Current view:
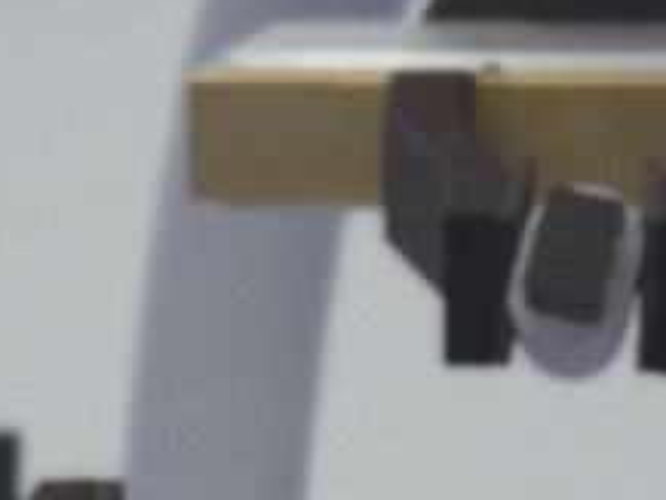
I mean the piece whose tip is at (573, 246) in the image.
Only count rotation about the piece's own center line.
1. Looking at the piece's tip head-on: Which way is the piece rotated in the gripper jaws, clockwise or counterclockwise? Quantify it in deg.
clockwise, 11.6°
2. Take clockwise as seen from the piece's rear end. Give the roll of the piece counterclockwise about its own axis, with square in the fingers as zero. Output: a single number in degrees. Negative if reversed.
+11.6
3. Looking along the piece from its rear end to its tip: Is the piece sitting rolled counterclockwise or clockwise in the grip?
counterclockwise
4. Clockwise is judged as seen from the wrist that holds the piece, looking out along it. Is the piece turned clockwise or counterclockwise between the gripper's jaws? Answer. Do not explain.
counterclockwise
